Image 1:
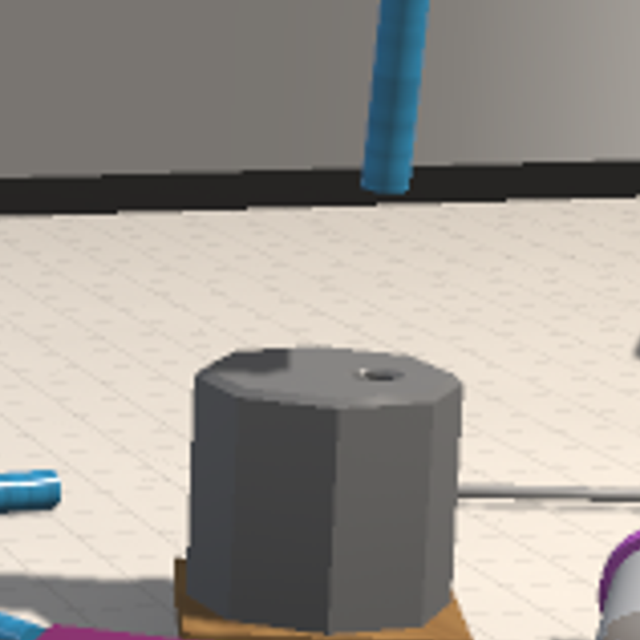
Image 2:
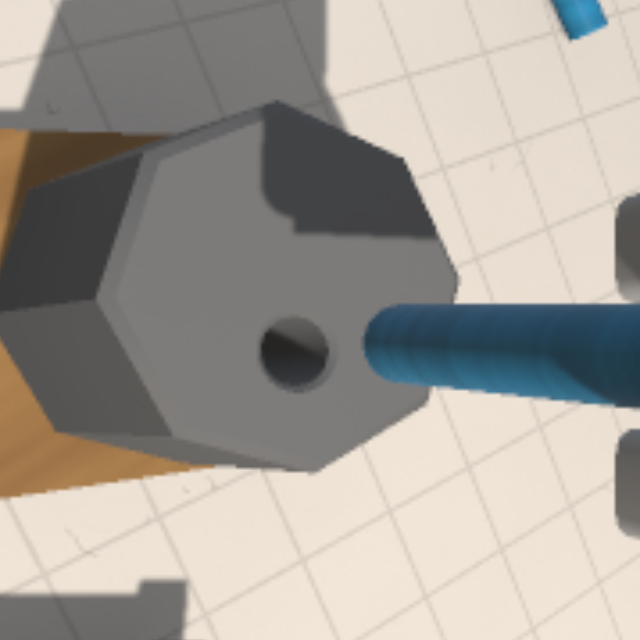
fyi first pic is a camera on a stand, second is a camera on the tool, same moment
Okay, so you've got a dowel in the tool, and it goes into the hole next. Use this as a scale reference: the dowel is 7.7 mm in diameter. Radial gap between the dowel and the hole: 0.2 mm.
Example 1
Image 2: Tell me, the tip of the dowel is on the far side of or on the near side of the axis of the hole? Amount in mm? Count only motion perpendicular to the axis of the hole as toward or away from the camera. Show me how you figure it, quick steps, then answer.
Image 2: tip at (401, 343), hole at (298, 351)
Image 1: tip at (384, 186), hole at (374, 374)
Let g be the gap along the axis, d the offset away from image 2's camera, and s the offset downward in image 2
s ≈ -0.2 mm
In image 2 it looks 9.5 mm out along the axis: 0.44 g + 0.9 d = 9.5
In image 1 it looks 30.6 mm out along the axis: 0.98 g + 0.21 d + 0.01 s = 30.6
Solving: g = 32.4 mm, d = -5.3 mm
Answer: near side, 5.3 mm
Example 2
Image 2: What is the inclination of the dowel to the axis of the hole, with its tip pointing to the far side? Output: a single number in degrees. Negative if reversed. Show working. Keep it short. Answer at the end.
Tip at (401, 343)
30 mm back along its center line: (551, 351)
If it were straight, that would be at (589, 333)
The difference has a component of 37.4 px to the near side
At about 9.9 px/mm, that's 37.4 / 9.9 = 3.8 mm
Its rear end leans asin(3.8 / 30) = 7° that way, so its tip points to the far side
Answer: 7
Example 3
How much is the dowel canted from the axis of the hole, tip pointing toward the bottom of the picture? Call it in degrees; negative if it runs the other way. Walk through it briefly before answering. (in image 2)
Tip at (401, 343)
30 mm back along its center line: (551, 351)
If it were straight, that would be at (589, 333)
The difference has a component of 16.5 px toward the bottom of the picture
At about 12.11 px/mm, that's 16.5 / 12.11 = 1.4 mm
Its rear end leans asin(1.4 / 30) = 3° that way, so its tip points toward the top of the picture
Answer: -3
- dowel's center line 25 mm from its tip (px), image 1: (401, 36)
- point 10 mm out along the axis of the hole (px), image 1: (377, 314)
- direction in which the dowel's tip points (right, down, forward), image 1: [-0.04, 0.94, 0.35]
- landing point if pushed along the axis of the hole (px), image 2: (254, 352)
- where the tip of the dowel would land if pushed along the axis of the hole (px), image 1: (375, 380)
